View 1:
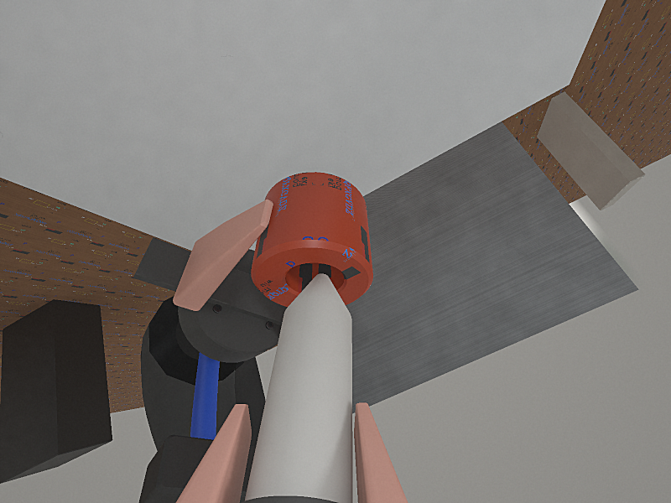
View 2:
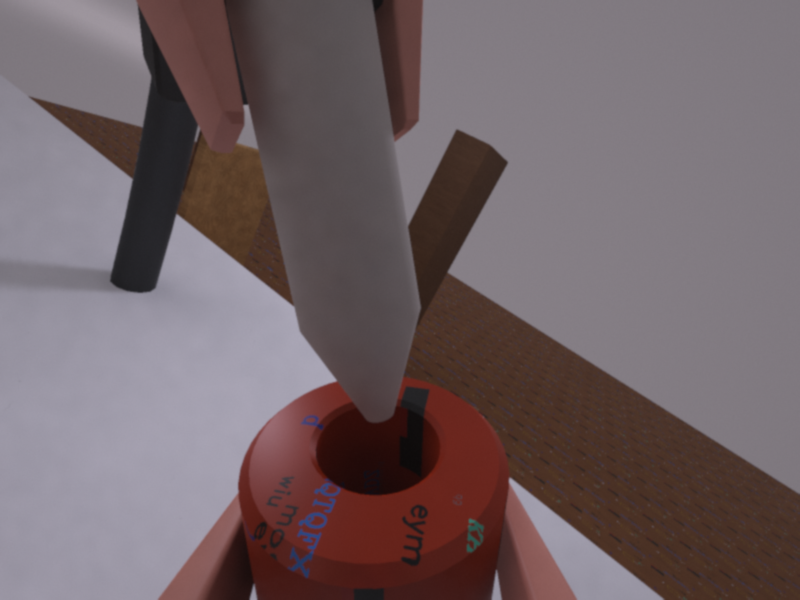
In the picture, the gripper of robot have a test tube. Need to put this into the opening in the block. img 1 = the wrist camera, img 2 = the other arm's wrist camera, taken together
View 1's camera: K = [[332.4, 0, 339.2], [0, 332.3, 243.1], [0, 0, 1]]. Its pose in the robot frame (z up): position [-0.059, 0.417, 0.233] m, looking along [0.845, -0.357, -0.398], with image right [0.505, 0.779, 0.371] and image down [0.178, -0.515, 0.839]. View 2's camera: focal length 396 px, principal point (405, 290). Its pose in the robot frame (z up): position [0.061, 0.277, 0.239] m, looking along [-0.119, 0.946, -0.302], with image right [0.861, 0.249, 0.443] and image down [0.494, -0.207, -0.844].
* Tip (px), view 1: (321, 279)
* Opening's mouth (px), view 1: (314, 282)
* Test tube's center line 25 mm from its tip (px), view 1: (317, 325)
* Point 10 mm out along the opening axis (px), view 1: (314, 302)
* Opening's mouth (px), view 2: (378, 438)
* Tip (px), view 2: (379, 414)
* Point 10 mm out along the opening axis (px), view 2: (378, 399)
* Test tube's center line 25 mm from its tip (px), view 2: (358, 306)
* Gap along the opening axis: 2 mm
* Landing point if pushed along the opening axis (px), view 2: (379, 420)
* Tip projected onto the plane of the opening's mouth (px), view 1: (322, 276)

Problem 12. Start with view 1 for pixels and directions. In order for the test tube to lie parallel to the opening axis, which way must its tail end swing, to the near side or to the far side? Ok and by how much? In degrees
13 deg to the far side

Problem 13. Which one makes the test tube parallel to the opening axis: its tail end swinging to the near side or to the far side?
Far side

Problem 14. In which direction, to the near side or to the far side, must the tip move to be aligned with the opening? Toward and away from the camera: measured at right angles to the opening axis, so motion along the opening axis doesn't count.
Far side

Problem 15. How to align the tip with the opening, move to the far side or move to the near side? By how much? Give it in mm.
5 mm to the far side

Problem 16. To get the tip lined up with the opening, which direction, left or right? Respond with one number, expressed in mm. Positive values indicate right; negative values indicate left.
-3

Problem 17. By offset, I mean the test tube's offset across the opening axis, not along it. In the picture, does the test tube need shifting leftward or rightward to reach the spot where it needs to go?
It needs shifting leftward.

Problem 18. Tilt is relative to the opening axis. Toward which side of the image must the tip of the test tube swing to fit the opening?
Left
